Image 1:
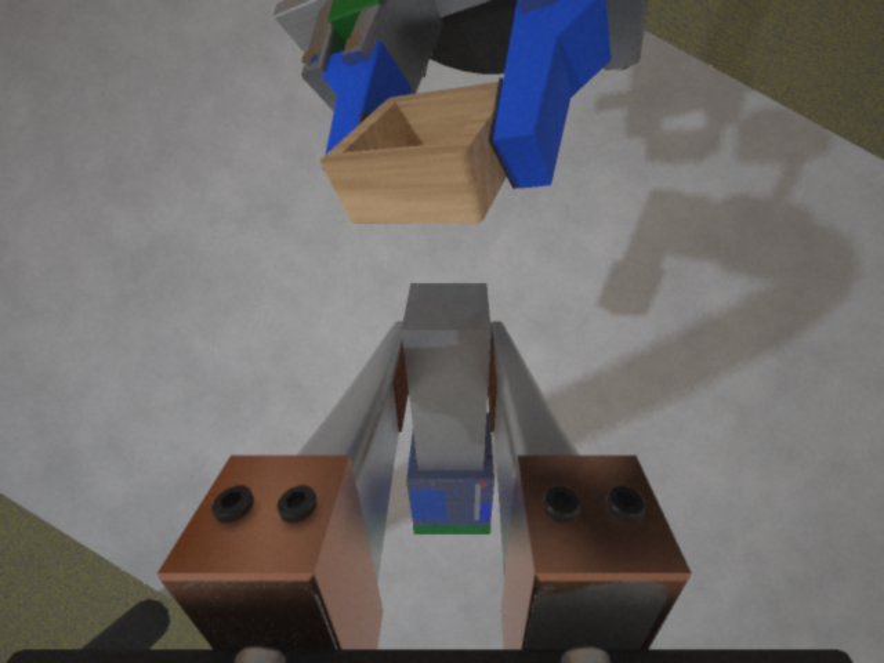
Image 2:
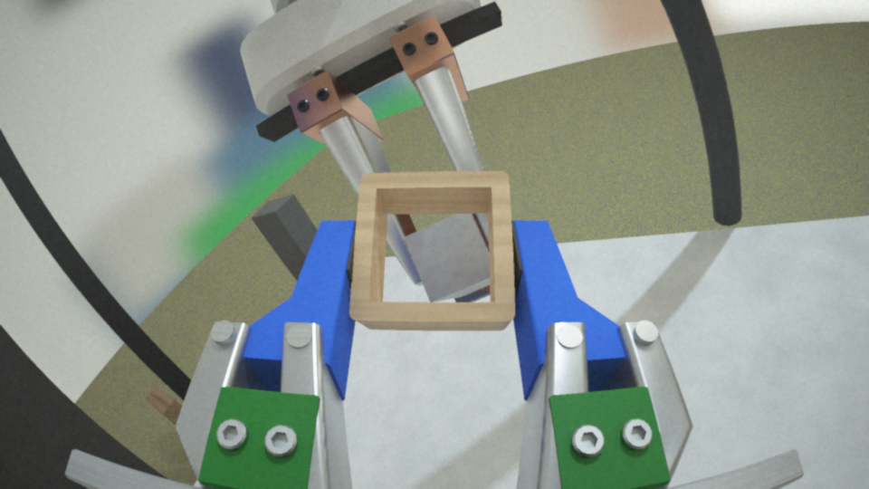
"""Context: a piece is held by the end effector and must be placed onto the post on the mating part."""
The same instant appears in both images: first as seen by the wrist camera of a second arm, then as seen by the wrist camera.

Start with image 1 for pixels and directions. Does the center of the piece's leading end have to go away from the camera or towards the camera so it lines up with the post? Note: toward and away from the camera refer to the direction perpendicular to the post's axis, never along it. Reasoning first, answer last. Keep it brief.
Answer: Leading end at (438, 183), post at (447, 304)
Gap along the axis ≈ 31.6 mm
Pushed straight on, it lands at (442, 295)
Its miss has a component of 9.2 px away from the camera
Scale that way ≈ 1.97 px/mm
Offset = 9.2 / 1.97 = 4.7 mm
Answer: Towards
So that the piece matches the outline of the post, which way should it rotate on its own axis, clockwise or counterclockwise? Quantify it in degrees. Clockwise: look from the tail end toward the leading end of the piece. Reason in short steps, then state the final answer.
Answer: Across its leading end, its midline runs from (381, 185) to (505, 180)
Matched to the post, that would run from (373, 199) to (507, 167)
So it's rolled about 22° clockwise
Answer: Counterclockwise, 22°
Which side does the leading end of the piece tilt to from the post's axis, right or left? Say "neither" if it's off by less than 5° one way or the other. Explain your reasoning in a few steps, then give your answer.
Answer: Leading end at (438, 183)
10 mm back along its center line: (426, 141)
If it were straight, that would be at (437, 137)
The difference has a component of 10.9 px left
At about 4.53 px/mm, that's 10.9 / 4.53 = 2.4 mm
Its tail end leans asin(2.4 / 10) = 14° that way, so its leading end points right
Answer: Right
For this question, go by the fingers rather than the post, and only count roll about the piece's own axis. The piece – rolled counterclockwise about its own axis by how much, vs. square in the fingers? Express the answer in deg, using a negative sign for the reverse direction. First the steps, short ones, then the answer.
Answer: Across its leading end, its midline runs from (381, 185) to (505, 180)
Square in the fingers, that would run from (380, 186) to (505, 180)
So it's rolled about 1° clockwise
Answer: -1
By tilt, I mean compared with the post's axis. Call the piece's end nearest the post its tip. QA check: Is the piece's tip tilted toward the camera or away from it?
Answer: The tip is tilted 9° away from the camera.
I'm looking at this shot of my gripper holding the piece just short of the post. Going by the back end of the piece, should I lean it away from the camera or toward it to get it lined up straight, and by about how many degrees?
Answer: Away from the camera, 9°
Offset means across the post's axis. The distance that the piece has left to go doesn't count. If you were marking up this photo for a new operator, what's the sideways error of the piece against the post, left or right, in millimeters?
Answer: Left, 1.2 mm
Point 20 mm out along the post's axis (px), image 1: (445, 237)
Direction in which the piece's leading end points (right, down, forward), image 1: [0.23, 0.66, 0.71]
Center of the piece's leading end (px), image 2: (436, 262)
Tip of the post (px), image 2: (449, 255)
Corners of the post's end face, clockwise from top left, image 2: (404, 237), (468, 208), (496, 274), (430, 302)
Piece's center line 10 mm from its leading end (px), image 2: (433, 249)
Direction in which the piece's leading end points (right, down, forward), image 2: [0.07, 0.32, 0.94]
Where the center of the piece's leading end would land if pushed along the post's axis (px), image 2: (458, 267)
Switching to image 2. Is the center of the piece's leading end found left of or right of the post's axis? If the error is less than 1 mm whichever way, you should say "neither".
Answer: Right
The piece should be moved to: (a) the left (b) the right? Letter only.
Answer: a
